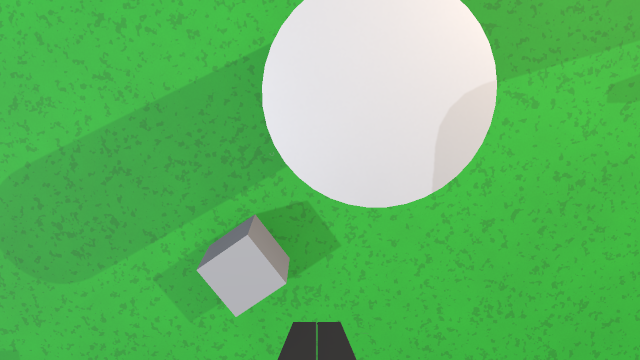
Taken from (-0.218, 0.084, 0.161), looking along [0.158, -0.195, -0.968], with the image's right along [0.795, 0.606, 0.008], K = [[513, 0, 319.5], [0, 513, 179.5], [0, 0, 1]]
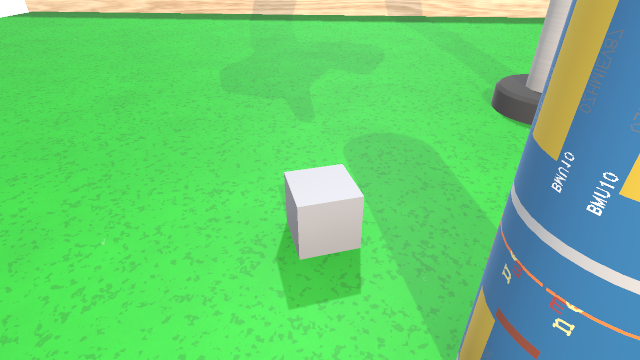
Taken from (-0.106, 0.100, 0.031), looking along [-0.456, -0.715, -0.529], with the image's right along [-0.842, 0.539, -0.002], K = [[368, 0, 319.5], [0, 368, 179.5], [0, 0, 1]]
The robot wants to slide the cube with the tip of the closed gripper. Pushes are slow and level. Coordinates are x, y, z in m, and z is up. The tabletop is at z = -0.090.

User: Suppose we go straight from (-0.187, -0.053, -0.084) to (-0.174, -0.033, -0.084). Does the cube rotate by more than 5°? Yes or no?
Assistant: Yes
